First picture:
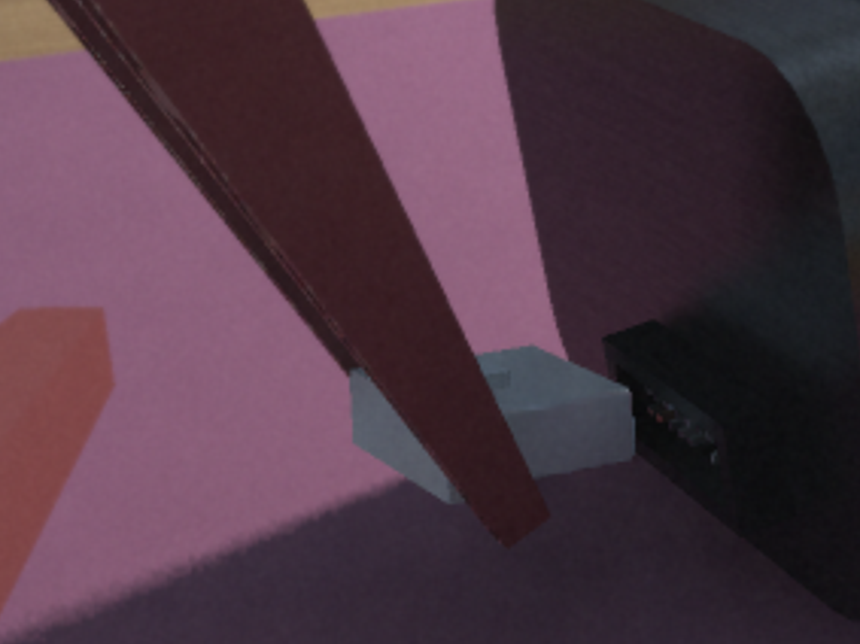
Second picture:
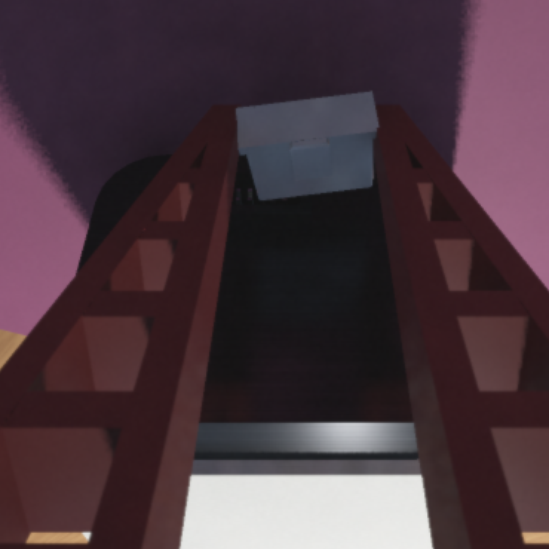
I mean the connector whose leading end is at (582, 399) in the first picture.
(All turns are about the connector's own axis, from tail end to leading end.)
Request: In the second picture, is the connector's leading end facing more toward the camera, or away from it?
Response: away
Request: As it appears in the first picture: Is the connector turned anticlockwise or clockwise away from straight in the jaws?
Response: anticlockwise
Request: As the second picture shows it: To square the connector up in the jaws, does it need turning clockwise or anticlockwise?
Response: clockwise
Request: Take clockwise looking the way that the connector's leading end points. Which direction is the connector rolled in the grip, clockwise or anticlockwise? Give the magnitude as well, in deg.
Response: anticlockwise, 6 degrees
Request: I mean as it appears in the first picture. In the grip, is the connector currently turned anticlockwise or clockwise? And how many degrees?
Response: anticlockwise, 6 degrees
